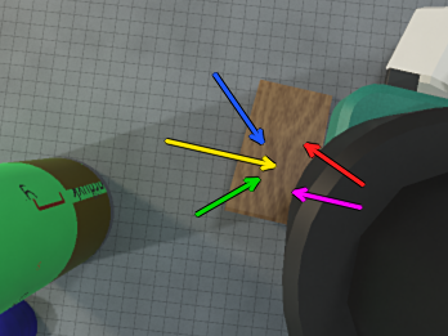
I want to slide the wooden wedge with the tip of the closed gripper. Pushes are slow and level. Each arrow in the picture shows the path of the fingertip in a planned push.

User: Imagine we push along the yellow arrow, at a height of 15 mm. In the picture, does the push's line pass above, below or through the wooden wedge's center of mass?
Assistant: Through it

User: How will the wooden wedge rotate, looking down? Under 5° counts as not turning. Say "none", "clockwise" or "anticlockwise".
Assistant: none
